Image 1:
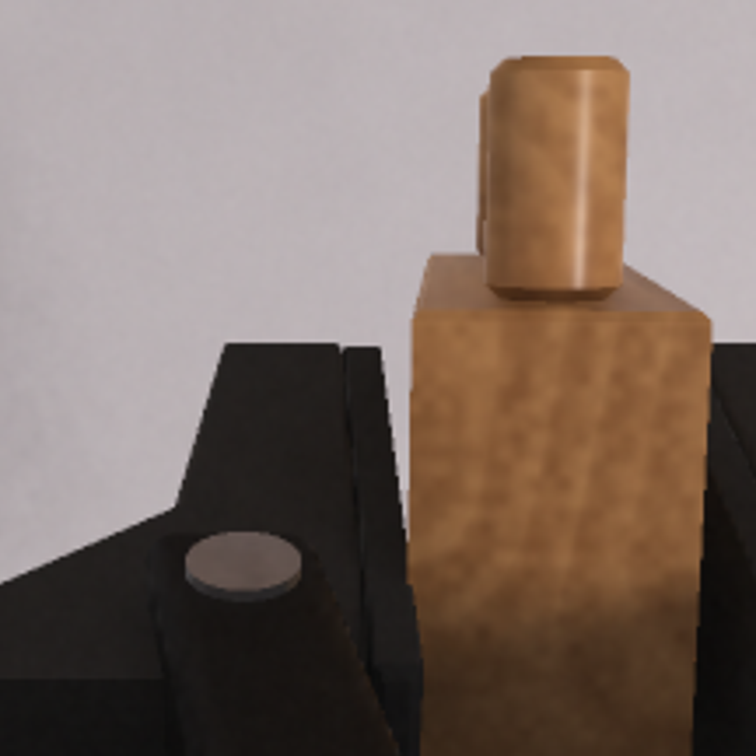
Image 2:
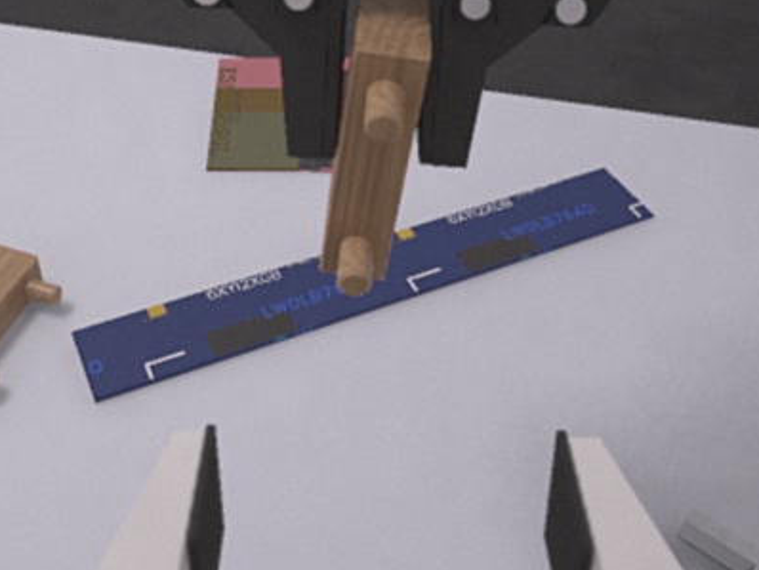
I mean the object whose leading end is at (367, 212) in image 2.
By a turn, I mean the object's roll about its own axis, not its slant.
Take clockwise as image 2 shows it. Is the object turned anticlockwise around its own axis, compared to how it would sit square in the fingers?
No
